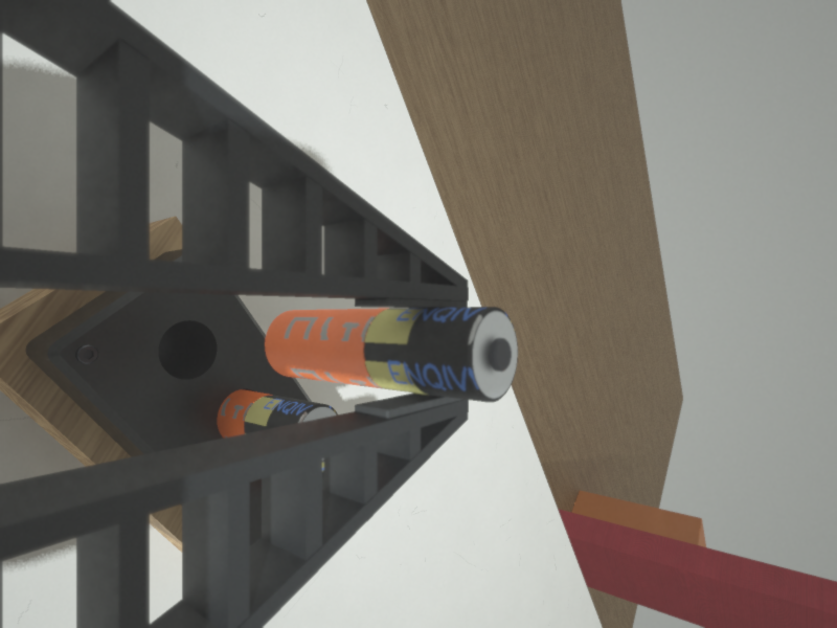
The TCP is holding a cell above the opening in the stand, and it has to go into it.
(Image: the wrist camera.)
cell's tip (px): (293, 343)
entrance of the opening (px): (189, 349)
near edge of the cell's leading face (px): (264, 340)
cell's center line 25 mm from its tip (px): (376, 347)
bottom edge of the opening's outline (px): (185, 379)
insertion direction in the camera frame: [-0.78, 0.00, 0.62]
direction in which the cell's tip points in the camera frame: [-0.77, 0.00, 0.64]
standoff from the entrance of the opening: 3.75 cm
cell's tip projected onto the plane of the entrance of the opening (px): (204, 337)
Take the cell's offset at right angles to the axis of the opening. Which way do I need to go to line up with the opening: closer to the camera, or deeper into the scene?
Closer to the camera.
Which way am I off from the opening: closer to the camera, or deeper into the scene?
Deeper into the scene.
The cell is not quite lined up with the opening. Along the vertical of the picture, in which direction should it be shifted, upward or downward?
Downward
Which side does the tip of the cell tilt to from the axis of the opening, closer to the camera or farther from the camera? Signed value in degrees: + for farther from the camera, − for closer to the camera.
+1
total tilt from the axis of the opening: 1°
